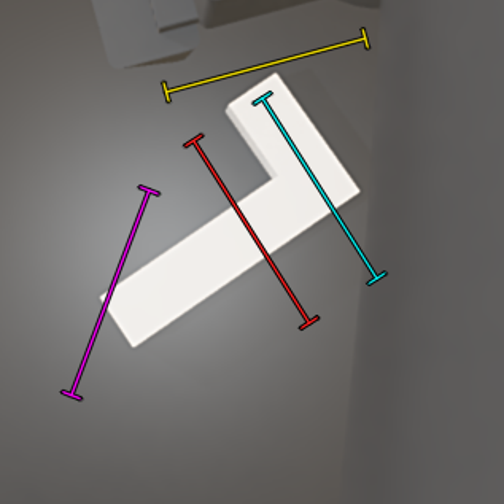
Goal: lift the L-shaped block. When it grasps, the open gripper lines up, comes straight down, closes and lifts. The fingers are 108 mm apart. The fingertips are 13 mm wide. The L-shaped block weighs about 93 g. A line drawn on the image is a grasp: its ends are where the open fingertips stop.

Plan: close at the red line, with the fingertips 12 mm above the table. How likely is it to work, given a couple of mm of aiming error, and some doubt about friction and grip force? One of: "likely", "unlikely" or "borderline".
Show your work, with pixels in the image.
Open fingertips: (193, 140) and (309, 322)
Way in: clear.
The fingers overlap it by 8 mm from their tips.
Width at the pads: 28 mm
Once gripped, the pads press on it head-on.
Weight: about 93 g
Center of mass: (240, 215), 9 mm horizontally from the middle of where it's gripped
The pads can hold that.
Answer: likely
